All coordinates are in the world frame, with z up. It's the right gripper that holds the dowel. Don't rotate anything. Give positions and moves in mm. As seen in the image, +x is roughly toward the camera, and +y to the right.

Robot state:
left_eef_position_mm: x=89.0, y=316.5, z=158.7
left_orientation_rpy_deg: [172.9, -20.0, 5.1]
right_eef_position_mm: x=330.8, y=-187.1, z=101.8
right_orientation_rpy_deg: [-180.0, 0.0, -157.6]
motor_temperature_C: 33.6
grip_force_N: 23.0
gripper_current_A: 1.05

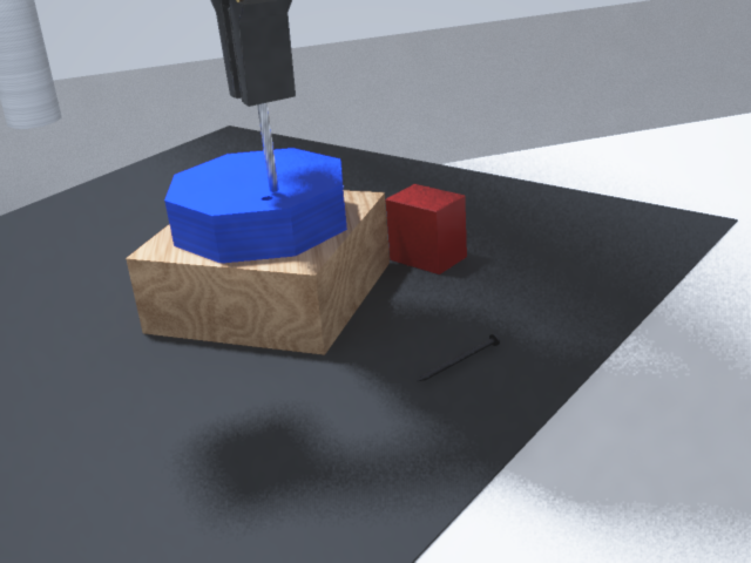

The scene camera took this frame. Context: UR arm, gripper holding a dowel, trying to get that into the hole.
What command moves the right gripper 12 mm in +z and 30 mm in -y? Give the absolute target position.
x=330.8, y=-217.1, z=113.8
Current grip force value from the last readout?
23.0 N
